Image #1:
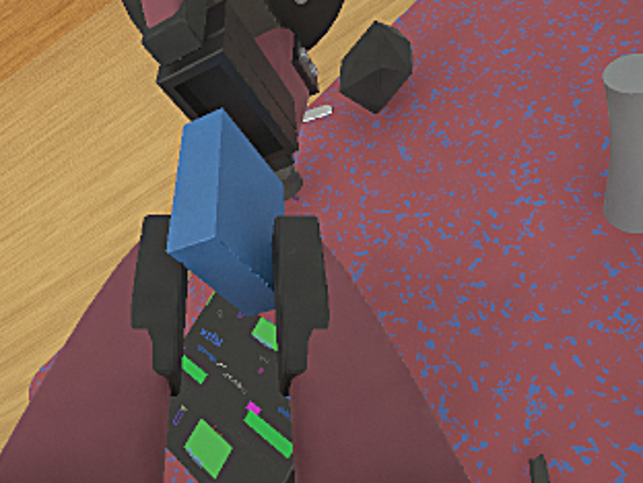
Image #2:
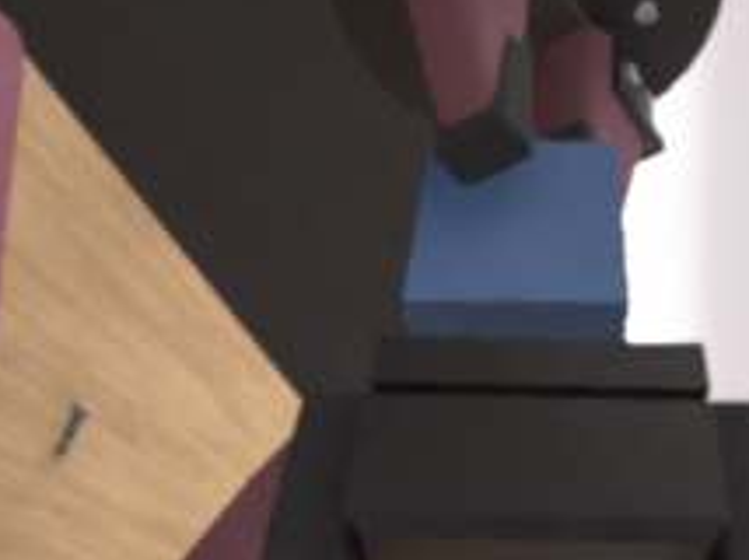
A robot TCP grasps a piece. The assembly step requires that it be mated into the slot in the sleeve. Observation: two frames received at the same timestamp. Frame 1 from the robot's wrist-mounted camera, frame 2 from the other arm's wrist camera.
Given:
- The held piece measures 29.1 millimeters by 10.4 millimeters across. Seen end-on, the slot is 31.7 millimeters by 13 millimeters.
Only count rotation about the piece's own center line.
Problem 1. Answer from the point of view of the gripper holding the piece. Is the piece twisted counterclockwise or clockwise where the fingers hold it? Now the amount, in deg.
Counterclockwise, 31°
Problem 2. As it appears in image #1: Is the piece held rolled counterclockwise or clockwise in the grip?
Counterclockwise
